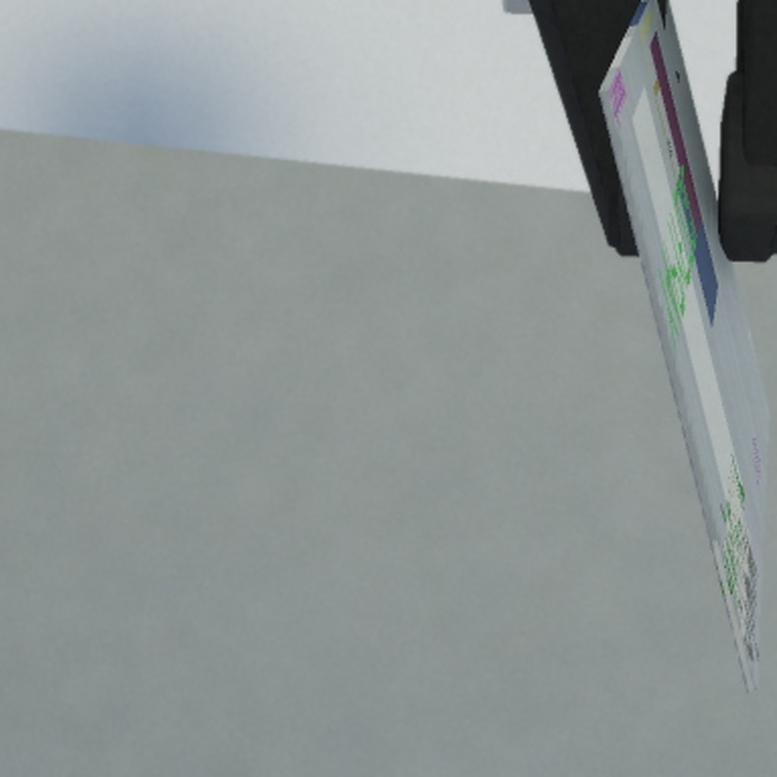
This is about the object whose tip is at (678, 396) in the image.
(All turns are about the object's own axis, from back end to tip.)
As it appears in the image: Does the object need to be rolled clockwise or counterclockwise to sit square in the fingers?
clockwise

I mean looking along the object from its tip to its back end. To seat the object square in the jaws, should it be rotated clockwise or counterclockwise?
clockwise

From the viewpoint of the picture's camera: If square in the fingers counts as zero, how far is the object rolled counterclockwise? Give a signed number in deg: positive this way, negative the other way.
+16

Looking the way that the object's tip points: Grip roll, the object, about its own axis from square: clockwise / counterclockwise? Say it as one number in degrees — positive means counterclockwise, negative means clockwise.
-16
